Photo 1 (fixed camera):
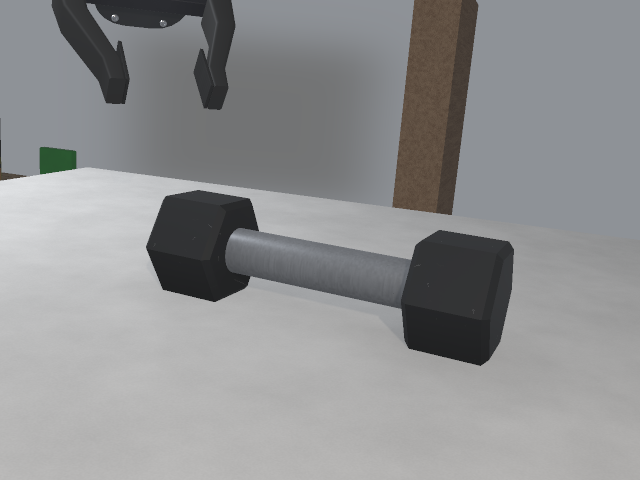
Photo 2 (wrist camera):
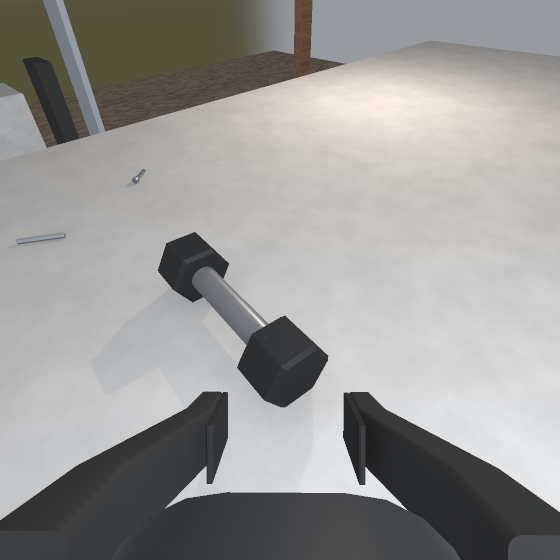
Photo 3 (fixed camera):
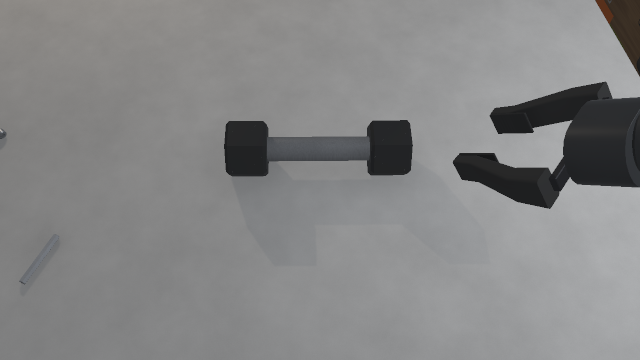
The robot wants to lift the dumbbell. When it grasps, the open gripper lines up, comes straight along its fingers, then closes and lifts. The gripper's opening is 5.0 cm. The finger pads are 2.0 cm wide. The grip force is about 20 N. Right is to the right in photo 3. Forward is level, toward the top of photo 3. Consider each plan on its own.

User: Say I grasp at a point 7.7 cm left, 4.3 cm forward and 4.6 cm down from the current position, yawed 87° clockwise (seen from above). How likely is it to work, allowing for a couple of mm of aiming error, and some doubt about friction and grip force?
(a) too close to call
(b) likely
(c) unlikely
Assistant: c

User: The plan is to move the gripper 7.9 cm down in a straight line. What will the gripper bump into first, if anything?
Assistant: Nothing

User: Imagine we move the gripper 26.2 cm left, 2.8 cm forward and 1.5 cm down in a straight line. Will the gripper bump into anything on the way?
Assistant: No
